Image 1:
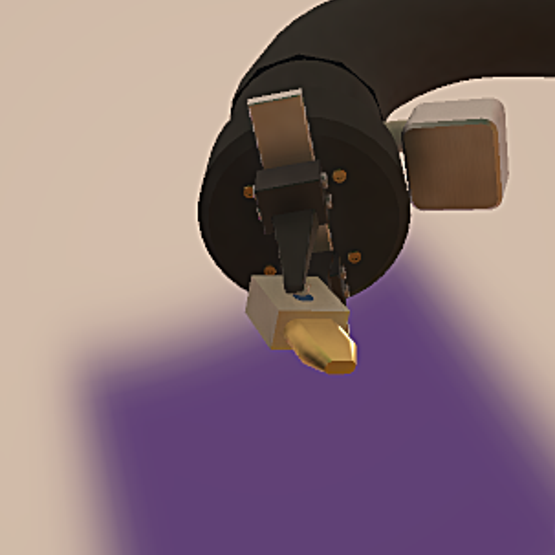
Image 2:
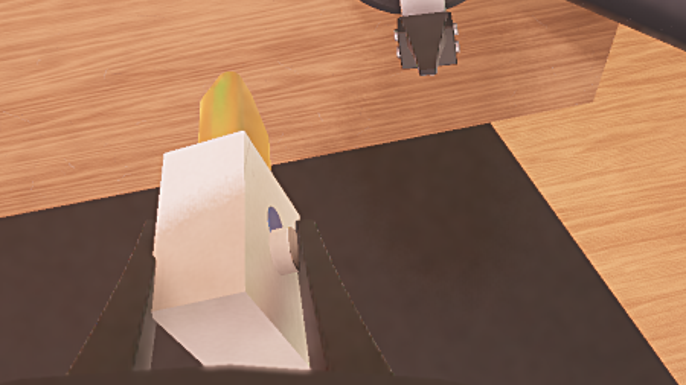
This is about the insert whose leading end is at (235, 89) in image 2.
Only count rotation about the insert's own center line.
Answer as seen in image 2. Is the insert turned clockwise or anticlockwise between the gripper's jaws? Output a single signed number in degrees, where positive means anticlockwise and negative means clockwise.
+24
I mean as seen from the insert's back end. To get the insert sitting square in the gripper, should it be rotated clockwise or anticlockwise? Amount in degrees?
clockwise, 24°
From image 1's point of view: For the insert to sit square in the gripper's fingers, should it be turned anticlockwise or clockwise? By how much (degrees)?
anticlockwise, 24°
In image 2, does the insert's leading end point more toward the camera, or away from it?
away
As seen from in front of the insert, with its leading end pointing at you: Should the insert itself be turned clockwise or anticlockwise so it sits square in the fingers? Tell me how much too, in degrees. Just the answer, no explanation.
anticlockwise, 24°
